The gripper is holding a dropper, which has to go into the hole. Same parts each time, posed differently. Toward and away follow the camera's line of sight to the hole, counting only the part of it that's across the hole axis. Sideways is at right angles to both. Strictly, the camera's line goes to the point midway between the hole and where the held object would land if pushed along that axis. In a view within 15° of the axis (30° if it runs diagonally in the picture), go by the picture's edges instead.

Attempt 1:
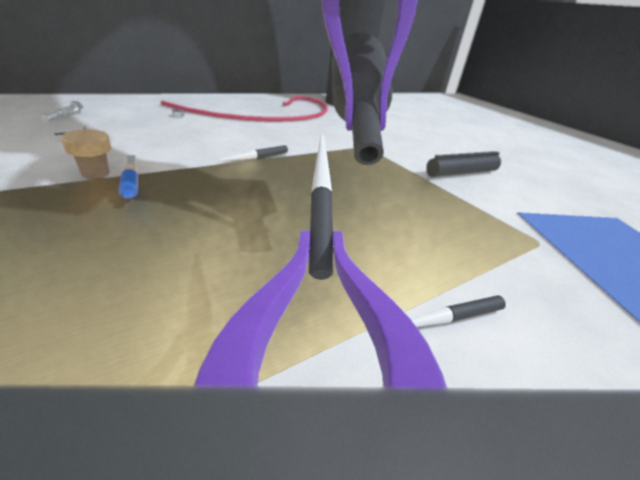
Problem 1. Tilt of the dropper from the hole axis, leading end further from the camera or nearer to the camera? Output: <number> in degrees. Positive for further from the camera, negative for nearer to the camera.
0
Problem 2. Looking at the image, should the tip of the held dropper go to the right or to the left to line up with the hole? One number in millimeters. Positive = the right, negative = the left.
+23.2
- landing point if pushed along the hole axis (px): (322, 130)
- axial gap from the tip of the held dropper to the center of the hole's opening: 4.6 mm

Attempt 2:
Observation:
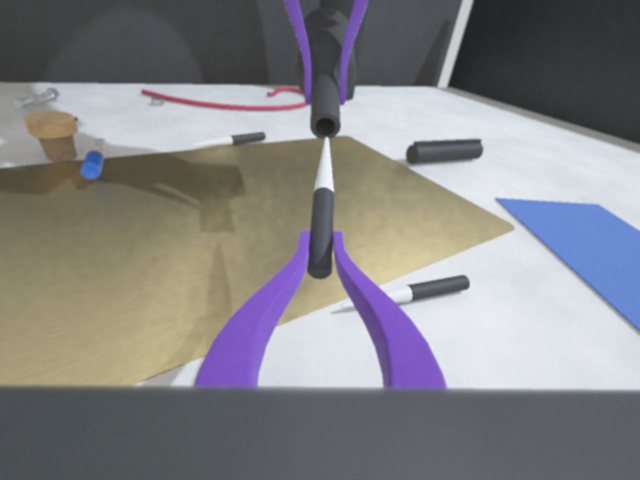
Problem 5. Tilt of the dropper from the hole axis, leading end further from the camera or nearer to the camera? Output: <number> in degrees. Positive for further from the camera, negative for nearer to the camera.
+2
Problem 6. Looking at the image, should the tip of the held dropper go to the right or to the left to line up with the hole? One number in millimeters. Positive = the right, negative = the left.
-0.6
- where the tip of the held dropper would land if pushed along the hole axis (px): (326, 124)
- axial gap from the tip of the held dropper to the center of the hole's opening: 11.2 mm

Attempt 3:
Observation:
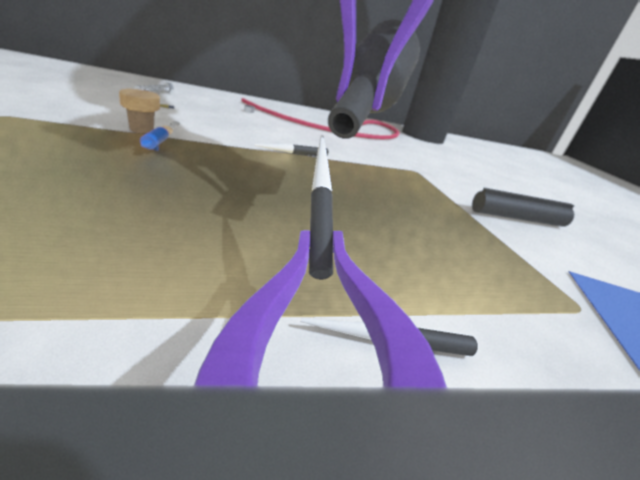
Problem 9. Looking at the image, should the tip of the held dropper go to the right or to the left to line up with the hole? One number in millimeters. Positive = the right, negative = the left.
+4.9
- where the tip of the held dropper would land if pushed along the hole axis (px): (323, 134)
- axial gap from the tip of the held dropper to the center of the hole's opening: 1.6 mm

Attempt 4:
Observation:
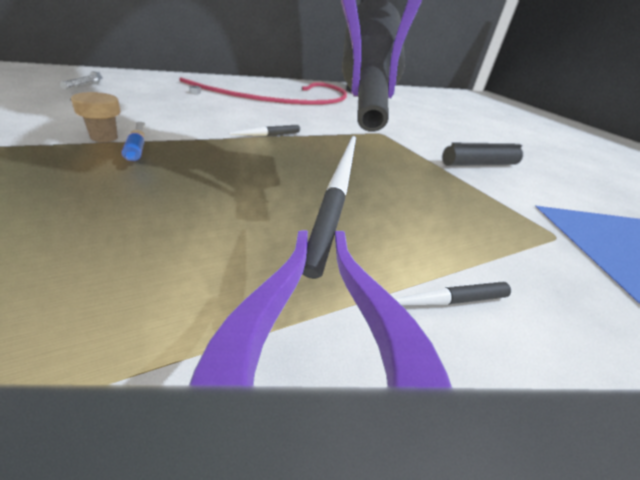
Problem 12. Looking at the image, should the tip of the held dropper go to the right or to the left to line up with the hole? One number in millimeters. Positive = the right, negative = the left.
+9.1
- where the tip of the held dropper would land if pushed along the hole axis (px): (354, 121)
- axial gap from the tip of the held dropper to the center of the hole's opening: 13.4 mm

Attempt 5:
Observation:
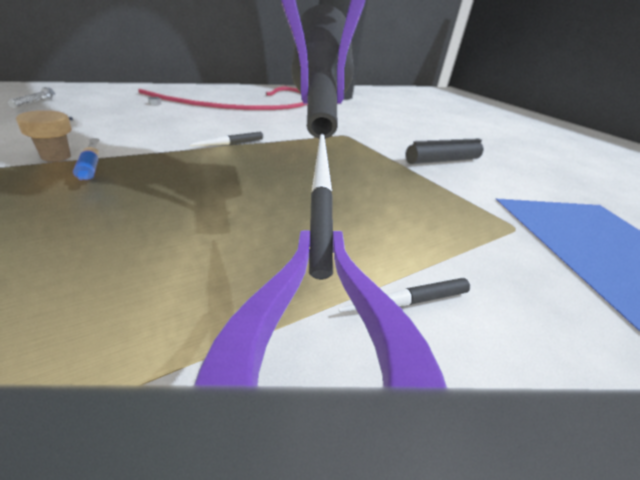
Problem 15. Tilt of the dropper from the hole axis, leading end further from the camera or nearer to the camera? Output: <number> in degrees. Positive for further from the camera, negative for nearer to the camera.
0
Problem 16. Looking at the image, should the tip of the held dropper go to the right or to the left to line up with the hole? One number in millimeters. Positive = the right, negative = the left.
0.0
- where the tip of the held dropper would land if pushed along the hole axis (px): (322, 126)
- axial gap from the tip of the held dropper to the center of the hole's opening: 7.8 mm

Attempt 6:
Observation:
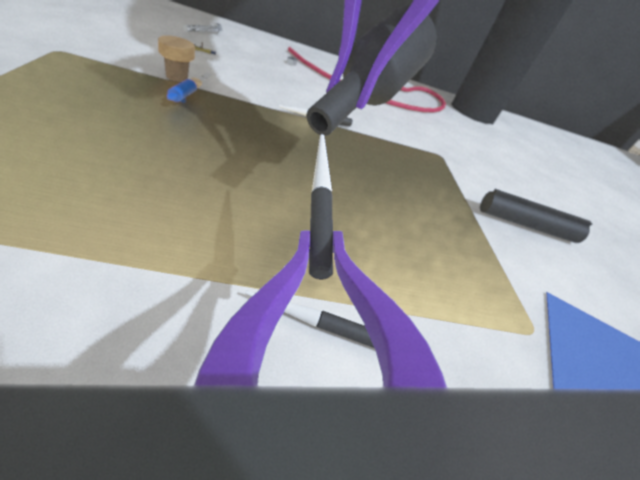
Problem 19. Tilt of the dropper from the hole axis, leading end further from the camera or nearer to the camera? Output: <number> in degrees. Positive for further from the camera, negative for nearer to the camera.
+23
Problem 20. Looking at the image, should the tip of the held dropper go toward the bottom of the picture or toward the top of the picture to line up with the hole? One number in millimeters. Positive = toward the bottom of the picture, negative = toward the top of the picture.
-6.0
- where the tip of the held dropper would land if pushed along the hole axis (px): (327, 130)
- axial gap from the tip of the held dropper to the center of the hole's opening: 5.2 mm

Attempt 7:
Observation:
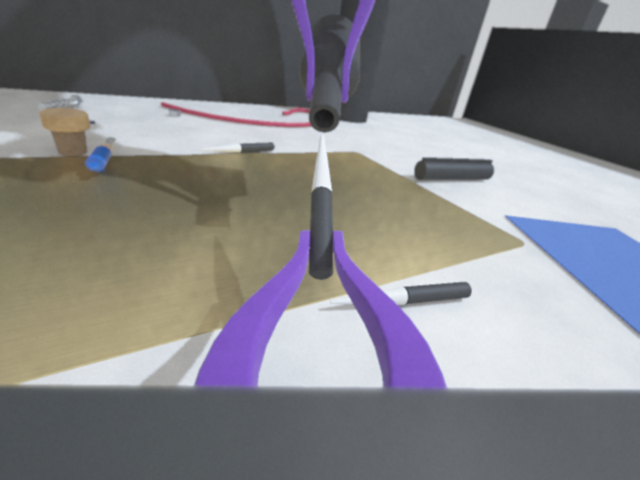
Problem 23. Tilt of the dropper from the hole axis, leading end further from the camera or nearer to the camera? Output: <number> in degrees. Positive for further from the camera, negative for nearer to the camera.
-5
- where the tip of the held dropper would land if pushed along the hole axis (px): (323, 123)
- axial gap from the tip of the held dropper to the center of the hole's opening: 12.1 mm
